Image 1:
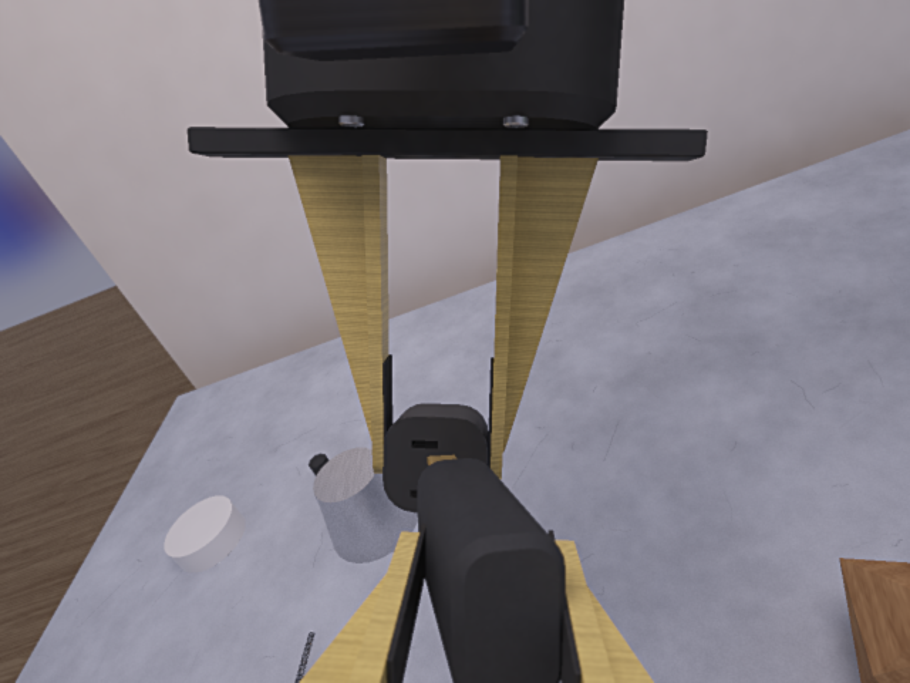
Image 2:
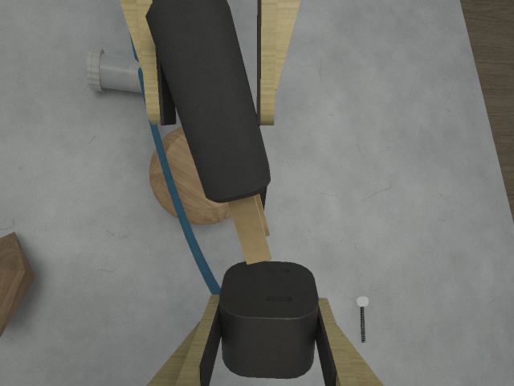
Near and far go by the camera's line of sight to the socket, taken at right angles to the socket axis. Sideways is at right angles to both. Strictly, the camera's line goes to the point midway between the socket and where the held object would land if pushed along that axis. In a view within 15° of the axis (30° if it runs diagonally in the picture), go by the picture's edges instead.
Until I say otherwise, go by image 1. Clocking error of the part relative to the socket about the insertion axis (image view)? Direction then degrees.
CCW 2 deg

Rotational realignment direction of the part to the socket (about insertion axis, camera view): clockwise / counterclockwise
clockwise

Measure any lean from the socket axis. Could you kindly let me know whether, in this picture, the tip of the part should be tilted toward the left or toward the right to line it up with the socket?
The tip should be tilted toward the right.

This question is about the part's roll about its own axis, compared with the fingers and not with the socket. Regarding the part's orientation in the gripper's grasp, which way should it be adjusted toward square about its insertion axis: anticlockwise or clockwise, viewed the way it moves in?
Clockwise

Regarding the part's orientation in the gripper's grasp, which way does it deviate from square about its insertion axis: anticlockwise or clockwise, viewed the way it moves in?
Anticlockwise

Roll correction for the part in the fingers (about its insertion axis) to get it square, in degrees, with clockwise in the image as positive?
2°

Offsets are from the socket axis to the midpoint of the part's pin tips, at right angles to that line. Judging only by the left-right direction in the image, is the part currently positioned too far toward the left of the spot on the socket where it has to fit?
No

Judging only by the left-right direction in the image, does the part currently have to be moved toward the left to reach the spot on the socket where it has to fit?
Yes
